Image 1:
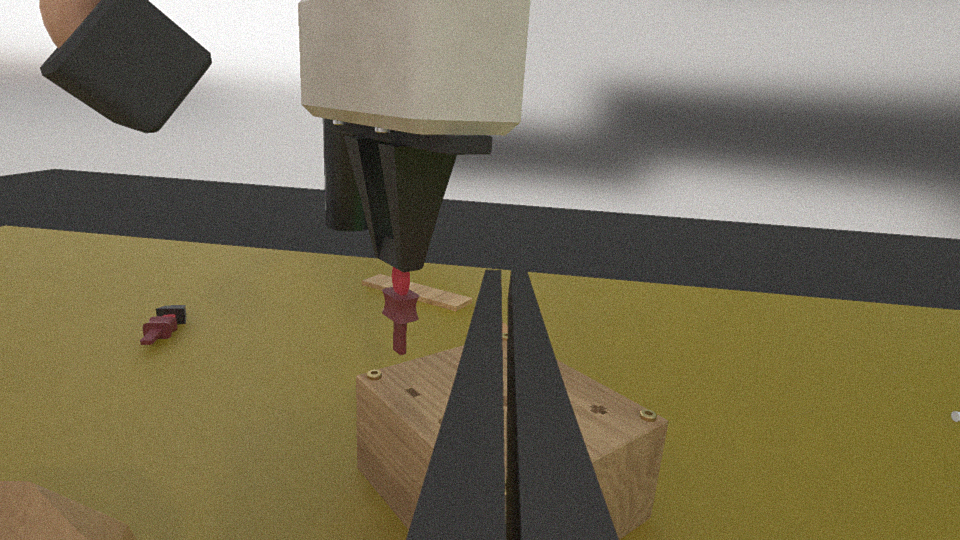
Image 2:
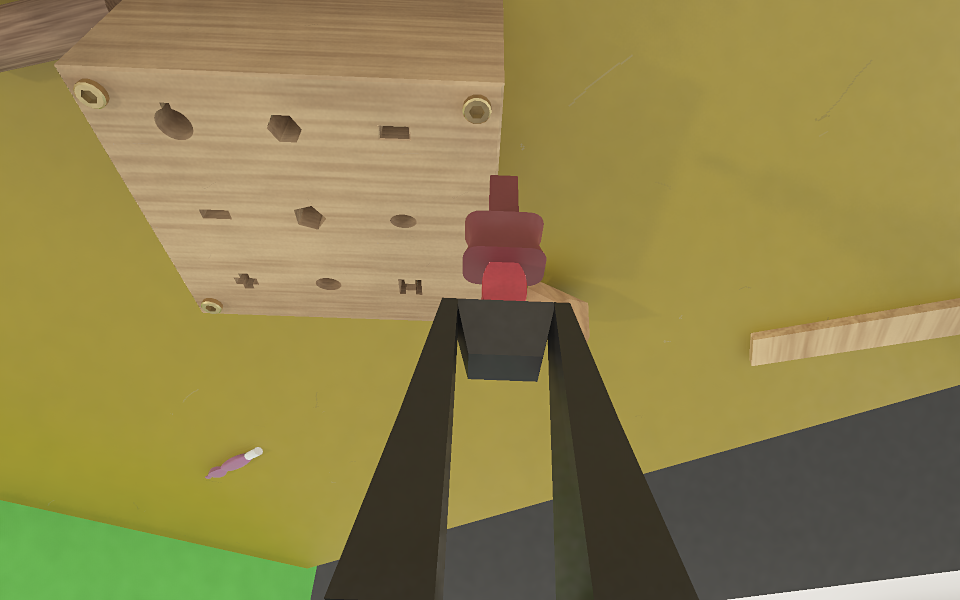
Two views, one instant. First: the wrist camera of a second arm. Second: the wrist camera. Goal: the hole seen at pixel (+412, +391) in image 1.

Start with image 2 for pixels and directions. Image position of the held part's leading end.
(503, 180)
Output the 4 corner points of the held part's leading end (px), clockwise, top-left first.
(490, 174), (517, 175), (516, 185), (489, 184)
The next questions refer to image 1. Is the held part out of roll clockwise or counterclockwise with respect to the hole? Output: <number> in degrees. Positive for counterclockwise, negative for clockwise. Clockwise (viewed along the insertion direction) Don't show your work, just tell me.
0
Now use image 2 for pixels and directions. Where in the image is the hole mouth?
(394, 133)
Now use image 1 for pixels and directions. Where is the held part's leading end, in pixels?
(399, 352)
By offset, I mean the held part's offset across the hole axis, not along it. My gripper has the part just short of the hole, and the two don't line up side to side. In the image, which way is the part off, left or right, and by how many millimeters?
Left, 5.7 mm
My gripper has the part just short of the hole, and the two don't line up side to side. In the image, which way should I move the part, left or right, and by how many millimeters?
Right, 5.7 mm
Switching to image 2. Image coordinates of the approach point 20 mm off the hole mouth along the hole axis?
(381, 190)
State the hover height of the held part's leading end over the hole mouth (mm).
4.4
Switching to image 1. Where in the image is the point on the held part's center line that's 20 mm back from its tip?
(400, 309)
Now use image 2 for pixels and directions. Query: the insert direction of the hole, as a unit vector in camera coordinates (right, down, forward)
[0.02, -0.77, 0.63]
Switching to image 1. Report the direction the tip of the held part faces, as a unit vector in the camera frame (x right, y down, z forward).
[-0.06, 0.95, 0.30]
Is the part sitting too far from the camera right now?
Yes
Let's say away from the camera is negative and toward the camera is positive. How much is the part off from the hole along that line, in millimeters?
-25.9 mm
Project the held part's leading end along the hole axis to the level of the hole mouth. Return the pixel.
(399, 361)
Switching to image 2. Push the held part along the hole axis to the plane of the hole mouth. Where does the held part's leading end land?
(503, 168)
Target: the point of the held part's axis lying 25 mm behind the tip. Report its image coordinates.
(503, 258)
